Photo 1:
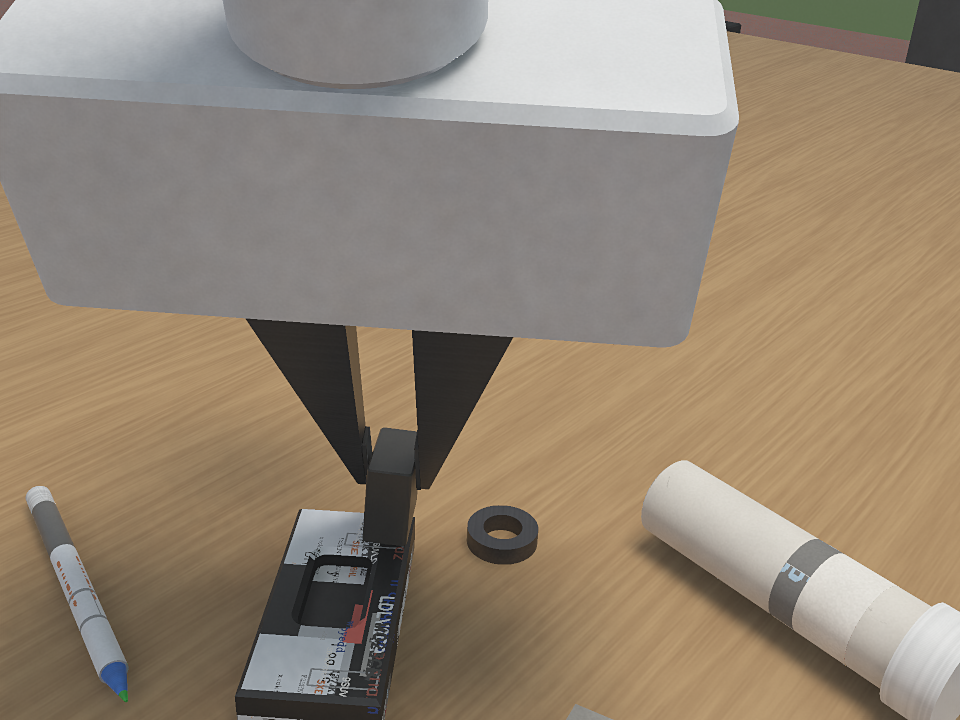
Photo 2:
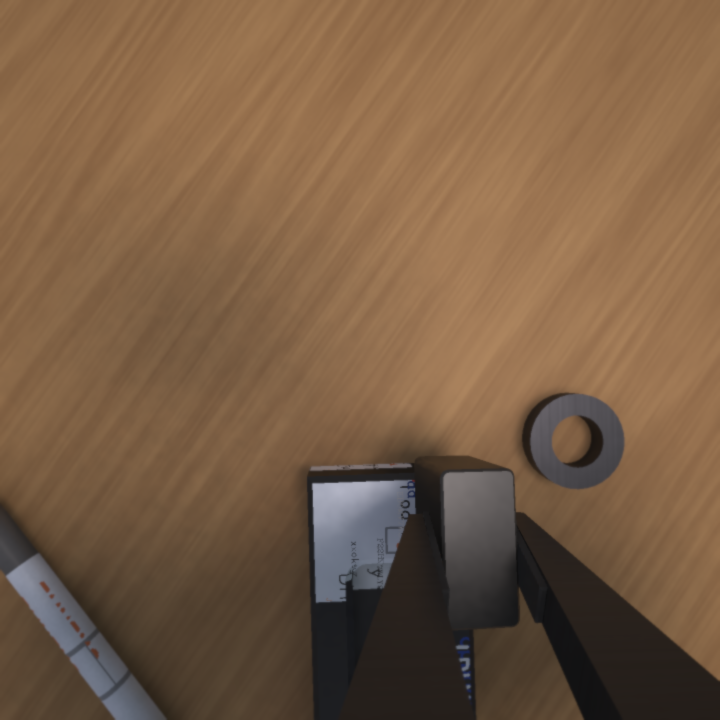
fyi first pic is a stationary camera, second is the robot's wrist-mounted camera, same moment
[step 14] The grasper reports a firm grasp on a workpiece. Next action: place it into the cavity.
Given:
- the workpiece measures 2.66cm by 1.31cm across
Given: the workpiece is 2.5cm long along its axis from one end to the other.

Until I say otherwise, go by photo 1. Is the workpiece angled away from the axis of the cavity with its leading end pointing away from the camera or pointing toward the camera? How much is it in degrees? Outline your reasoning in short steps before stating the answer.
If it were straight, the workpiece would be seen about 52° from end-on
It's seen about 56° from end-on
Its back end leans 56 - 52 = 4° away from the camera, so its leading end points toward the camera
Answer: toward, 4 degrees

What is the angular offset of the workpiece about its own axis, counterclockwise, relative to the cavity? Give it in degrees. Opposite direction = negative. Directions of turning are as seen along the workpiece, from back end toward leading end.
-1

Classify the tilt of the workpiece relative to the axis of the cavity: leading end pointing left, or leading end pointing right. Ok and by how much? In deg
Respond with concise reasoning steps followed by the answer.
Leading end at (390, 520)
20 mm back along its center line: (394, 463)
If it were straight, that would be at (390, 465)
The difference has a component of 4.8 px right
At about 3.39 px/mm, that's 4.8 / 3.39 = 1.4 mm
Its back end leans asin(1.4 / 20) = 4° that way, so its leading end points left
Answer: left, 4 degrees

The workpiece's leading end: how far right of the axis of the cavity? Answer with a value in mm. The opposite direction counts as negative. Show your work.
Leading end at (390, 520), cavity at (336, 585)
Gap along the axis ≈ 3.7 mm
Pushed straight in, it lands at (390, 529)
Its miss has a component of 54.9 px right
Scale that way ≈ 3.41 px/mm
Offset = 54.9 / 3.41 = 16.1 mm
Answer: 16.1

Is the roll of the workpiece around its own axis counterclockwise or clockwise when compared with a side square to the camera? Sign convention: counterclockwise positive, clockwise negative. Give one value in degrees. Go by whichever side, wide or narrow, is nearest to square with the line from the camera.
-6

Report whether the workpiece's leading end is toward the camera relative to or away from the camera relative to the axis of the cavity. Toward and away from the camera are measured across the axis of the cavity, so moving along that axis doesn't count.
away

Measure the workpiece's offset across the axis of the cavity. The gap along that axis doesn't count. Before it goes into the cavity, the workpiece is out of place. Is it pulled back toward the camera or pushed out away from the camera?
Pushed out
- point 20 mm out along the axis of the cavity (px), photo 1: (334, 529)
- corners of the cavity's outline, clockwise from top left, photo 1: (316, 549), (373, 553), (357, 625), (295, 620)
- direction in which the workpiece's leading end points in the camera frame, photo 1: [-0.10, 0.90, 0.41]
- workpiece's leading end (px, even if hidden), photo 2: (444, 517)
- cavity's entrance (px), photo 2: (392, 634)
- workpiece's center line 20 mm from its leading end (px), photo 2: (472, 541)
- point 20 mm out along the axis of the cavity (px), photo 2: (402, 690)
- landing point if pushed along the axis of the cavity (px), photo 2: (441, 512)
